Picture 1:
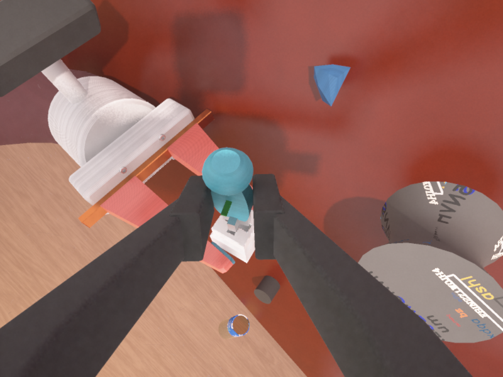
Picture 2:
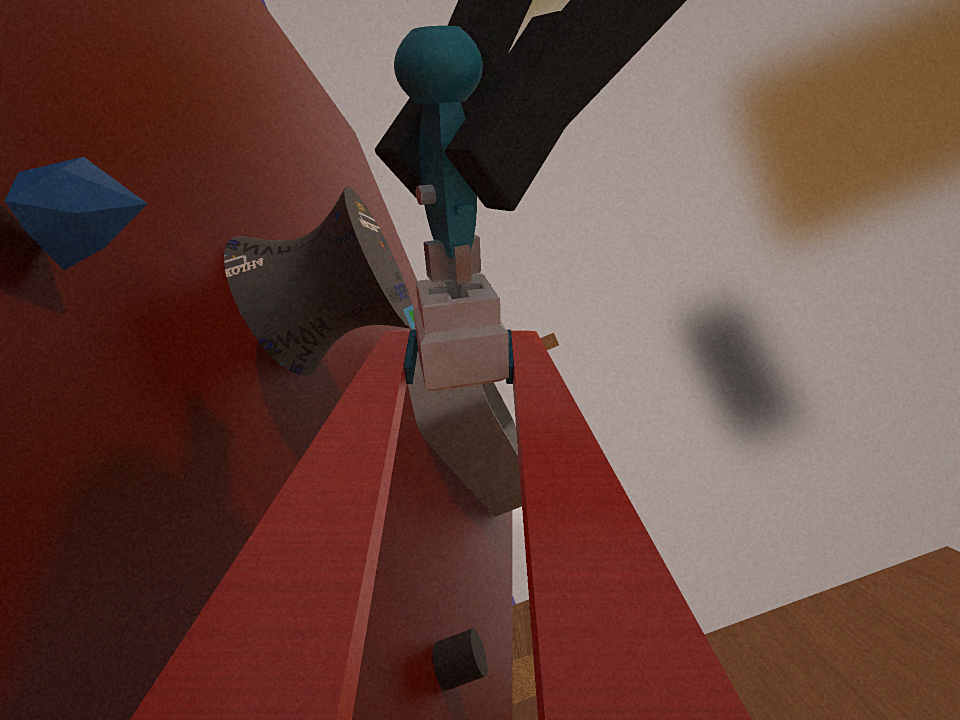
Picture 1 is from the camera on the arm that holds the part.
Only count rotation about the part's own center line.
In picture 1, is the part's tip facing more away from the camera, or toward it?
away

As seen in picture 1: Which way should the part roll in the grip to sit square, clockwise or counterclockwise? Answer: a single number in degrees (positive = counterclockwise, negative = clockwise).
19

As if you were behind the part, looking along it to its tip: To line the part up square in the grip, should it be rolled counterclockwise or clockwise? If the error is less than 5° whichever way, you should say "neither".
counterclockwise
